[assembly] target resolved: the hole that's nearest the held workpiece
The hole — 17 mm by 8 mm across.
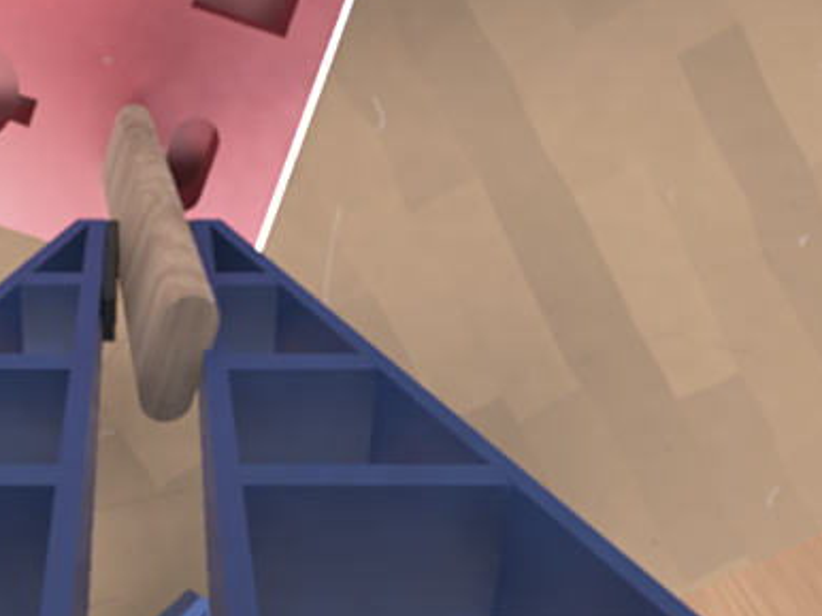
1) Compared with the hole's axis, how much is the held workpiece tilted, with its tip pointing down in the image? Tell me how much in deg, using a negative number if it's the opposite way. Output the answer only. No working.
-6
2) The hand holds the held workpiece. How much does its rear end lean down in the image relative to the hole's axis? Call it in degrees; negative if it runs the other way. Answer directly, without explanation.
6
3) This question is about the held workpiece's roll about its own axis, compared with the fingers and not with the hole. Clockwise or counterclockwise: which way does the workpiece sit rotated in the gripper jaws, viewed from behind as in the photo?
Clockwise
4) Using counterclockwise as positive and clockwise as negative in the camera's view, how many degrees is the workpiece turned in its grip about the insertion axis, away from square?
-17°
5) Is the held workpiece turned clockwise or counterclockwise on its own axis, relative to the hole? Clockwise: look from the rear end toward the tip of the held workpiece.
counterclockwise
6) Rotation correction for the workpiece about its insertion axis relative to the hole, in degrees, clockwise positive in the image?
+3
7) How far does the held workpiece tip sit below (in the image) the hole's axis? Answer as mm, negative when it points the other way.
-3.5
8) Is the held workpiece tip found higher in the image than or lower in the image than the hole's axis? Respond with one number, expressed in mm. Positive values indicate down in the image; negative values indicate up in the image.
-3.5
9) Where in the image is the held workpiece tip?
[125, 146]
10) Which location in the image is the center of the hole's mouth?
[187, 165]
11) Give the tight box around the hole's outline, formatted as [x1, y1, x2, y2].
[155, 117, 219, 213]
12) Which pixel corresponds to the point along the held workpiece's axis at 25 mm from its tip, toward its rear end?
[140, 205]
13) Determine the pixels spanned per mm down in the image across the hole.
5.8
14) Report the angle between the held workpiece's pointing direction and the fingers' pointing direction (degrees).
11
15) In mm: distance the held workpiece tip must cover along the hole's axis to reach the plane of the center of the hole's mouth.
0.9 mm
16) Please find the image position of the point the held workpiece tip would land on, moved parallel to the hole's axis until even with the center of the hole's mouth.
[126, 145]
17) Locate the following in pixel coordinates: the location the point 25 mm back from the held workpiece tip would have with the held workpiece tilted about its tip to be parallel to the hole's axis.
[119, 188]
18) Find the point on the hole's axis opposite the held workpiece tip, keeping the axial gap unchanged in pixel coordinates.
[187, 166]
